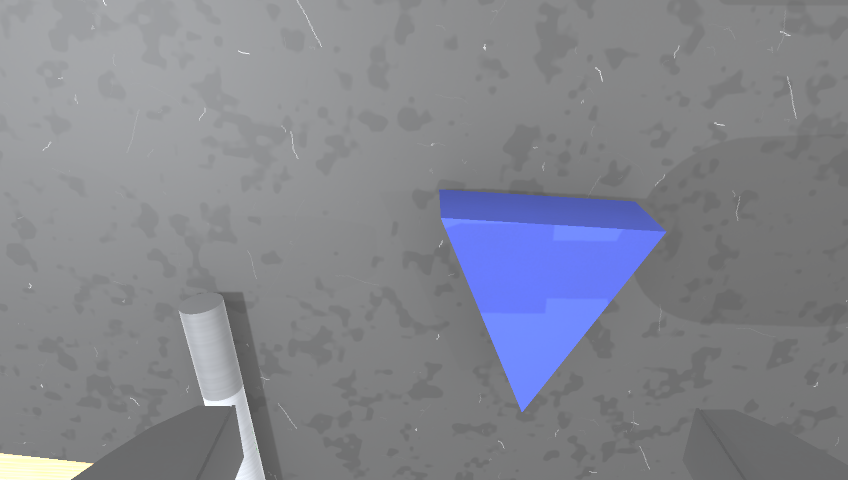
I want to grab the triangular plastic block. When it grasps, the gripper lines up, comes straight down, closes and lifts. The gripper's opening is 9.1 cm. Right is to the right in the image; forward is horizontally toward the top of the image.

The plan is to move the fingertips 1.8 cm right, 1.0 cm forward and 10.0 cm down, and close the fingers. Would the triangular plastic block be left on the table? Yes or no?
Yes

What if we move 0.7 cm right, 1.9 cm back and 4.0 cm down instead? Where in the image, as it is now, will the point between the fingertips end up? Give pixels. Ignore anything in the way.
(476, 382)

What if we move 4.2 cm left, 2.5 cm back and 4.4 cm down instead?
(309, 390)

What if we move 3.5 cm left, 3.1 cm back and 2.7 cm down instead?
(327, 447)

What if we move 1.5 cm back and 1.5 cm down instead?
(458, 436)

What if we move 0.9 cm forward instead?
(465, 398)

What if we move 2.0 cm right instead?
(563, 433)

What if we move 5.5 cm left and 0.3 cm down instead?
(198, 421)
